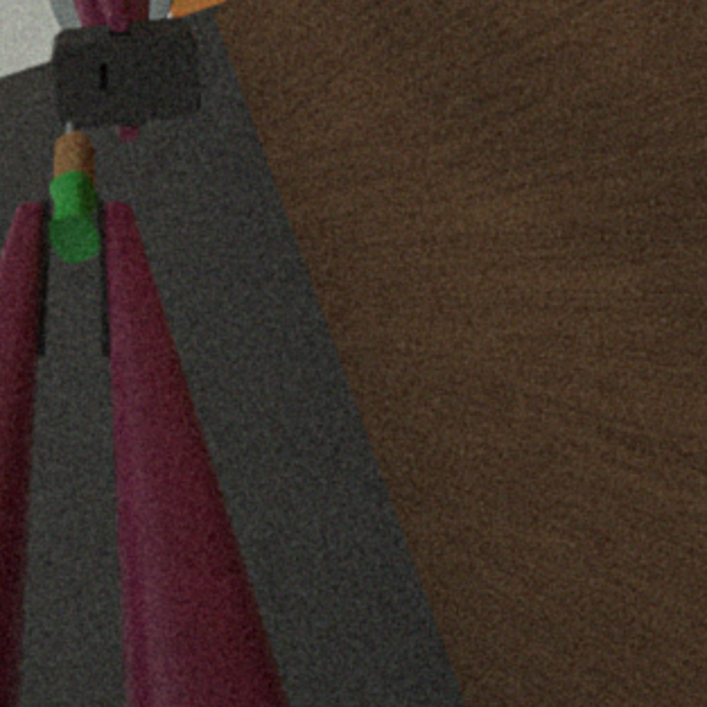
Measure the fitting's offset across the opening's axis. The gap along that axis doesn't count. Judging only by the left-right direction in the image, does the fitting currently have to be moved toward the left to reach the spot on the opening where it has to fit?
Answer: No
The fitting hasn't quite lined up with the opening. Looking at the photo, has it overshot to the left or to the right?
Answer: It has overshot to the left.
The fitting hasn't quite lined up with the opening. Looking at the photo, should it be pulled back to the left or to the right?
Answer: It should be pulled back to the right.
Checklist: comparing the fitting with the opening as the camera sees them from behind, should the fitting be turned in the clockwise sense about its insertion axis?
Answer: Yes
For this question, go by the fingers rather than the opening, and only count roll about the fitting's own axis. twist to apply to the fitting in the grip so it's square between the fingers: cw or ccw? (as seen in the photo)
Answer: cw
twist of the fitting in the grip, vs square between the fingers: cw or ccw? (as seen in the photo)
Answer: ccw
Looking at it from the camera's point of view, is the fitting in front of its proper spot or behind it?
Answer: behind
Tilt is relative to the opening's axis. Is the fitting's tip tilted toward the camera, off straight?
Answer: Yes.
